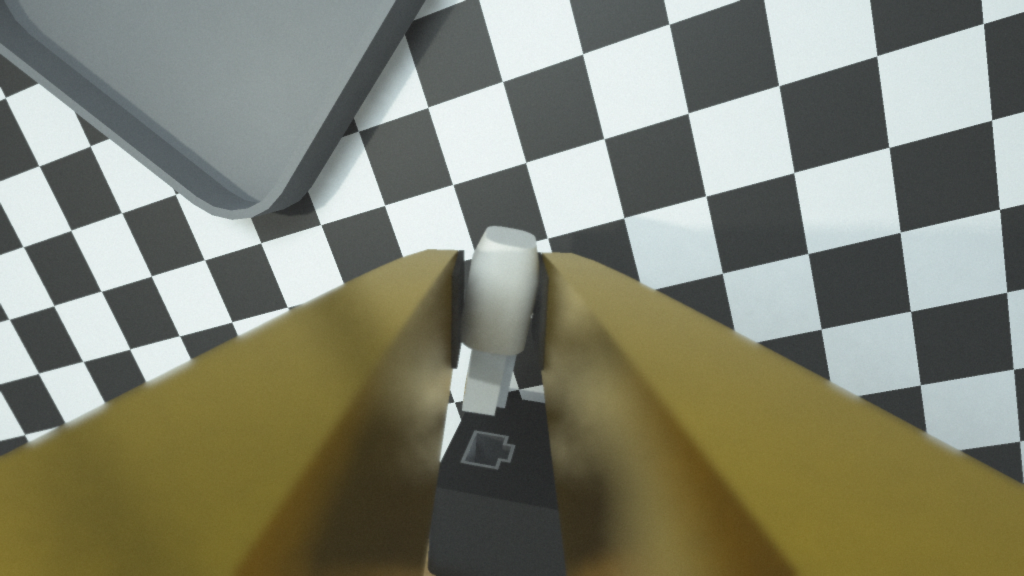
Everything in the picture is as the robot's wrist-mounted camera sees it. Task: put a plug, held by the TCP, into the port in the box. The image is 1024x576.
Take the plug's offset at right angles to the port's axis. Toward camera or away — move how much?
10 mm away from the camera.

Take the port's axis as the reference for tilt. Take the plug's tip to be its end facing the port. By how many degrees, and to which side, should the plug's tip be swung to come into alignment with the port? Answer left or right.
6 degrees, right

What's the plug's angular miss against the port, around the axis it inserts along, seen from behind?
11 degrees counterclockwise

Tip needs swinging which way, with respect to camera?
Toward the camera.

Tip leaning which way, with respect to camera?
Away from the camera.

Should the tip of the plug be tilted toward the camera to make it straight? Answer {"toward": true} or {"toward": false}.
{"toward": true}

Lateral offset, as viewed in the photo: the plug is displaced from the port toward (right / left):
Left
